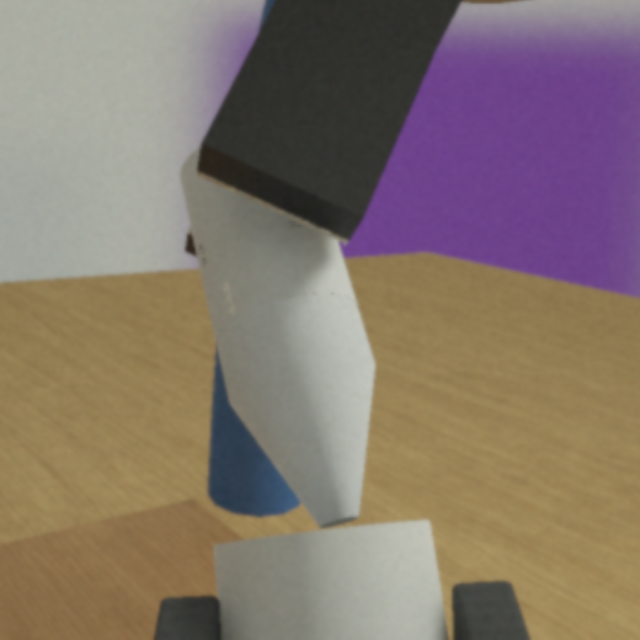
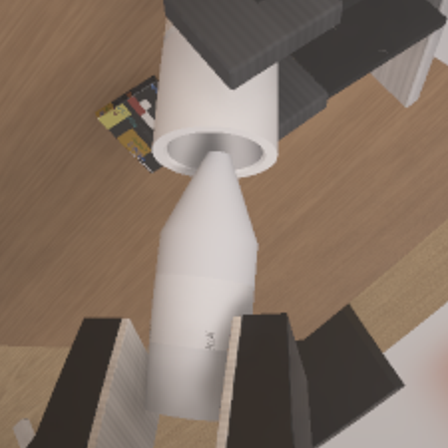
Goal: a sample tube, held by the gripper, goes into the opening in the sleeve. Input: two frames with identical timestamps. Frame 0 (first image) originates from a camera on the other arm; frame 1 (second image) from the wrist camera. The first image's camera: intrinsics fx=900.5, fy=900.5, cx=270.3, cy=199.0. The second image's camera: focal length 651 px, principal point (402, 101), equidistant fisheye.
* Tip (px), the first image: (339, 522)
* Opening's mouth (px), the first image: (321, 533)
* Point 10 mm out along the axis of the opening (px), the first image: (310, 441)
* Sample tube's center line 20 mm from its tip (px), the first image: (294, 353)
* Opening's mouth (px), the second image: (214, 154)
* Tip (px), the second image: (219, 154)
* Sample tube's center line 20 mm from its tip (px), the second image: (206, 261)
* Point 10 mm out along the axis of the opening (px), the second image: (213, 204)
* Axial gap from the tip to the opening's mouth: 0.001 m
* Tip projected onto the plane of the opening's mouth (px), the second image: (219, 150)
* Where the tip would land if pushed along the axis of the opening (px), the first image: (340, 531)
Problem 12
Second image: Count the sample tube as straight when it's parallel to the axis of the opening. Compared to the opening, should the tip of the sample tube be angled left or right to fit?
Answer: Left.
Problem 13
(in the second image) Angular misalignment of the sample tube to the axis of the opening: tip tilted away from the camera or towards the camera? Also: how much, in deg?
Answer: 8° towards
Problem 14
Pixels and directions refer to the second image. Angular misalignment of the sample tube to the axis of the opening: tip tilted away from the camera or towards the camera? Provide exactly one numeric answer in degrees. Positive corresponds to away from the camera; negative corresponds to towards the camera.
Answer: -8
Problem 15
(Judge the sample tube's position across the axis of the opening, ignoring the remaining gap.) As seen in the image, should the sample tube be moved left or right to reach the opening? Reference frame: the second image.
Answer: Left
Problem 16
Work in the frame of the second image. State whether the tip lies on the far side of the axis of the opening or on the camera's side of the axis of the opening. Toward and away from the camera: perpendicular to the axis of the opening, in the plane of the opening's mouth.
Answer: Camera's side
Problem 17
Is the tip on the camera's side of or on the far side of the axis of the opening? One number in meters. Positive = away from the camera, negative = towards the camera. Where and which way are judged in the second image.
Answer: -0.002
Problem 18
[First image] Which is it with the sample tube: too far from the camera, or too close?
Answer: Too close to the camera, 1 mm.
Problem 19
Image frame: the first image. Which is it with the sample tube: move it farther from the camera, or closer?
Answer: Move it farther from the camera, 1 mm.
